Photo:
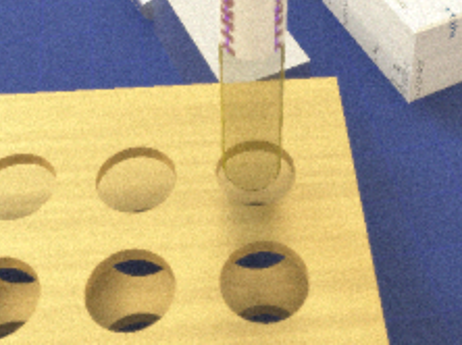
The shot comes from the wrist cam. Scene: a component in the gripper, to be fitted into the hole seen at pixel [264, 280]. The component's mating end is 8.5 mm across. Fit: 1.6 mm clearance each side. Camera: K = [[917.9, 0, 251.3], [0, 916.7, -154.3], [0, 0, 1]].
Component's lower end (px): (251, 167)
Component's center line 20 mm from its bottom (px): (251, 78)
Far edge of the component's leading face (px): (251, 144)
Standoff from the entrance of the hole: 2 mm
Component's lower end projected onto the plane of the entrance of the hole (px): (251, 174)

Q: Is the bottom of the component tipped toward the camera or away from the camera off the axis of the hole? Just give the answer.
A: Away

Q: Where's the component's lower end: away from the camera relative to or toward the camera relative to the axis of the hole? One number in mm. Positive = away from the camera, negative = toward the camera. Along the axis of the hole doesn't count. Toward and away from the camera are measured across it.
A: +17

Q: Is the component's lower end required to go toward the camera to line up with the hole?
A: Yes

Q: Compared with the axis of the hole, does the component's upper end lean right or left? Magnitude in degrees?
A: 1° right
